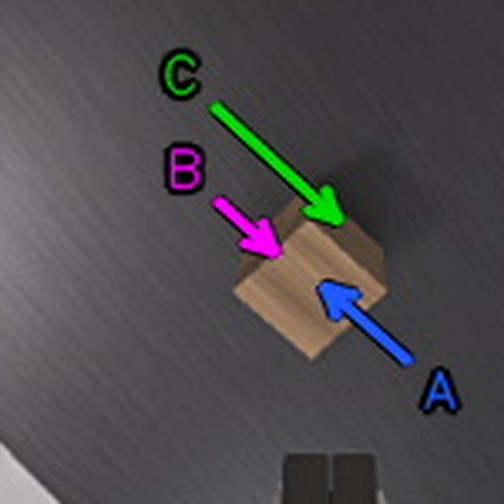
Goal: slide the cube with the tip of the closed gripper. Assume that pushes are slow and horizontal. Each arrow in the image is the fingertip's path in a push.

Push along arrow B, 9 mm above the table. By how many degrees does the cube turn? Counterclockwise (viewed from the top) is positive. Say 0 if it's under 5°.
12
